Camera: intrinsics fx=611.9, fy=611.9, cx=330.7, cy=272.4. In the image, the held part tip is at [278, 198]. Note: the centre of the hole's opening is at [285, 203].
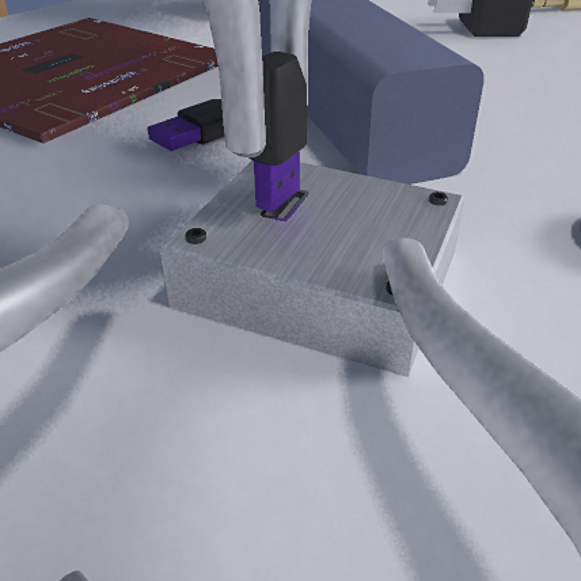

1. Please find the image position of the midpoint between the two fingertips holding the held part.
[269, 131]
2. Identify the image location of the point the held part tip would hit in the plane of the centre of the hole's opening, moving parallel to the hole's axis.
[278, 202]
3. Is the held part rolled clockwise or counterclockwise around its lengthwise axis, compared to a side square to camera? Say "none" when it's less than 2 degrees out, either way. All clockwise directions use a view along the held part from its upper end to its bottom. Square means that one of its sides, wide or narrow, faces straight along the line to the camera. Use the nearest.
clockwise
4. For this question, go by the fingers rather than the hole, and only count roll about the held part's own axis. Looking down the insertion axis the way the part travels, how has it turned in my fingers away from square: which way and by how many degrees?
Clockwise, 8 degrees
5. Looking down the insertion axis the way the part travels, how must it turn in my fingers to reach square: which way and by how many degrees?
Counterclockwise, 8 degrees
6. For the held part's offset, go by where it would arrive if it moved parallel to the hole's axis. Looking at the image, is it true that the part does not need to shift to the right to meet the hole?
No
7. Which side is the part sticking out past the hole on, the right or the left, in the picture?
left
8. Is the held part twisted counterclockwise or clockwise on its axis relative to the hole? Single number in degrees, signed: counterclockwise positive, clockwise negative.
-8
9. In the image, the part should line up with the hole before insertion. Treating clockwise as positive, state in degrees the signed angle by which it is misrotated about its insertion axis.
+8°
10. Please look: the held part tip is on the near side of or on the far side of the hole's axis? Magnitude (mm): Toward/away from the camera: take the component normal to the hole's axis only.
far side, 0.7 mm
